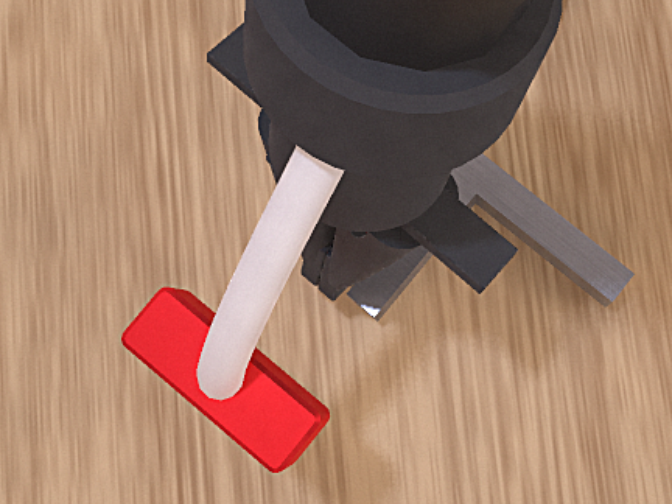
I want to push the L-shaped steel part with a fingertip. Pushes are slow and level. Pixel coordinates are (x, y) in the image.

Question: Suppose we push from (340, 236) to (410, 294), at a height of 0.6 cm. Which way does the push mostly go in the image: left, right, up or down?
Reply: right

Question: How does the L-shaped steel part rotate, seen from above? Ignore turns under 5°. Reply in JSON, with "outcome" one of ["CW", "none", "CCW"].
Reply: {"outcome": "CCW"}
